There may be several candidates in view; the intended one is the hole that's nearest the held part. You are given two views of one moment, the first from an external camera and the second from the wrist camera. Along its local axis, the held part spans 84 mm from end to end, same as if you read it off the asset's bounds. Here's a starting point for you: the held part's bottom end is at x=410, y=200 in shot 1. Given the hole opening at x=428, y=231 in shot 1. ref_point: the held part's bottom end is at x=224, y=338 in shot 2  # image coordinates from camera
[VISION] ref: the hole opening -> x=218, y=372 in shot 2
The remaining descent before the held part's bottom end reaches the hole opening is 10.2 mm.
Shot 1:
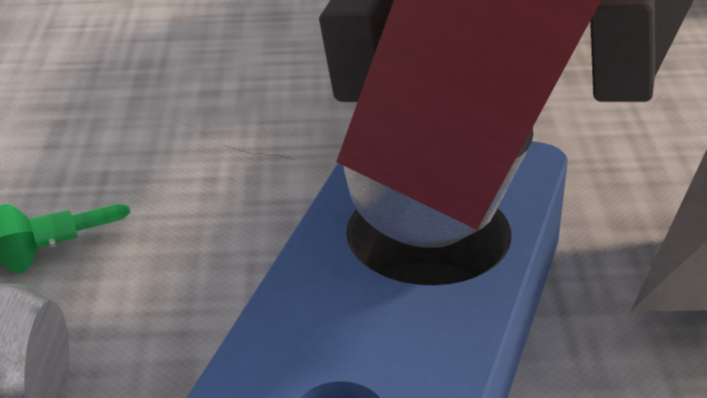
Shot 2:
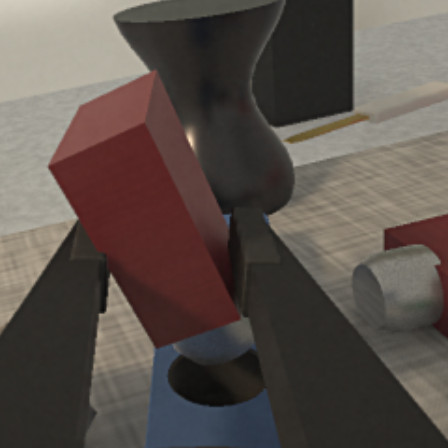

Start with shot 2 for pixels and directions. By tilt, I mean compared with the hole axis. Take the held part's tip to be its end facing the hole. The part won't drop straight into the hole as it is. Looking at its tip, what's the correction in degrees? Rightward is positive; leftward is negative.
-19°
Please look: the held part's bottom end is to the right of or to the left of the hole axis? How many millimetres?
right, 3 mm
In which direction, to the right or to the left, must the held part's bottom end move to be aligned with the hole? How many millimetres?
left, 3 mm
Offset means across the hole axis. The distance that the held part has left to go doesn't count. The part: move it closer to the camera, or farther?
Closer
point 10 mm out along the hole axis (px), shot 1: x=429, y=191
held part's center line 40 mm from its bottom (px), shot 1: x=485, y=36
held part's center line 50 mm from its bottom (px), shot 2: x=158, y=211
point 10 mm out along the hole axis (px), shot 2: x=216, y=347
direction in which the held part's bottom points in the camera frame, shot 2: [0.45, 0.82, 0.35]
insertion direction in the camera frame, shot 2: [0.14, 0.90, 0.41]
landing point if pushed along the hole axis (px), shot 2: x=226, y=364
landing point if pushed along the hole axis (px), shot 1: x=410, y=241
